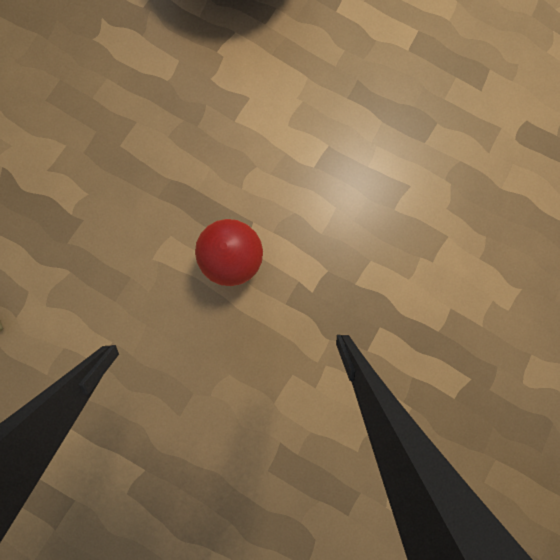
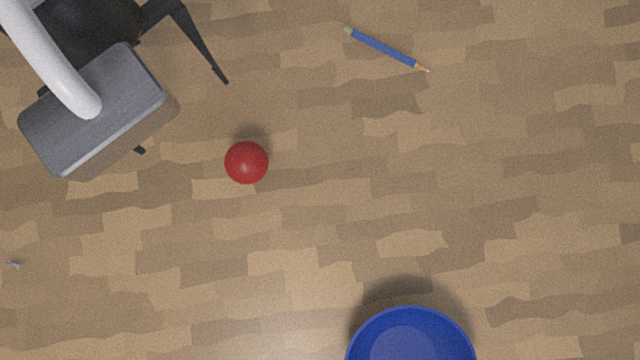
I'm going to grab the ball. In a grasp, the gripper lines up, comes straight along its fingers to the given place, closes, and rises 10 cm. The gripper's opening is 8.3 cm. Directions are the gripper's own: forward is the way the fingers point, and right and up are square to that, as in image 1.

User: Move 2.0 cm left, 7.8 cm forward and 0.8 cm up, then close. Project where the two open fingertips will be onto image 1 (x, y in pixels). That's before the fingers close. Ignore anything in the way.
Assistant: (147, 258) and (276, 254)

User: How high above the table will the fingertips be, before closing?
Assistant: 2.2 cm

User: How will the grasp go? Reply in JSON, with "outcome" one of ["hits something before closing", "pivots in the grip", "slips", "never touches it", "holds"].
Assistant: {"outcome": "holds"}

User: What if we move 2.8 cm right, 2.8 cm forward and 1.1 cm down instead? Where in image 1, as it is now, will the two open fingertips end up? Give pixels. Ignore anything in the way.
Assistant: (212, 326) and (377, 319)

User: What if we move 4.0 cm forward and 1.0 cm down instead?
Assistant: (163, 313) and (317, 307)
